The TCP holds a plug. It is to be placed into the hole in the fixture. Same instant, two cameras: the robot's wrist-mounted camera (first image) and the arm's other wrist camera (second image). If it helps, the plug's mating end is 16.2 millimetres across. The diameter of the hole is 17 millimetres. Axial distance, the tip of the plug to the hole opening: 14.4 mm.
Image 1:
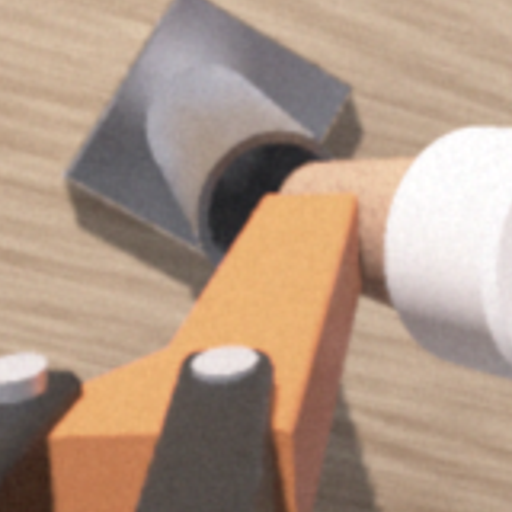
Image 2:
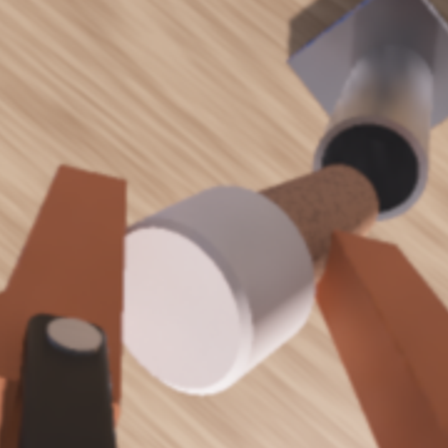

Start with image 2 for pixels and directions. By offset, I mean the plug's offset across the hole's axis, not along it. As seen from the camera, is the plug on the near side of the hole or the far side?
far
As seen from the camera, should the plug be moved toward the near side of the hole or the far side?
near
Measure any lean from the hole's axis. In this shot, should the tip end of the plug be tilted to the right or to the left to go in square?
It should be tilted to the left.
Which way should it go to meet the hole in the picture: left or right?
Right
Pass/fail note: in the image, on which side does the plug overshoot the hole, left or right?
Left
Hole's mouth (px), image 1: x=275, y=210
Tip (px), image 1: x=319, y=217
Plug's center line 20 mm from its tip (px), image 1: x=417, y=234
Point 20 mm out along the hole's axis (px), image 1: x=306, y=249
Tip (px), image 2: x=342, y=202
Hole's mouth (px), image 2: x=369, y=169
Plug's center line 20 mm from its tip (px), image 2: x=279, y=240
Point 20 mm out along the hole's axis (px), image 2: x=359, y=210
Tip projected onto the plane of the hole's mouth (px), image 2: x=350, y=173
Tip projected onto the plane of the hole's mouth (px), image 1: x=295, y=192
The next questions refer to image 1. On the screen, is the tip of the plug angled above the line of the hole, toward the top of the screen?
No
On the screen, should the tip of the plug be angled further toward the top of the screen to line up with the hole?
Yes
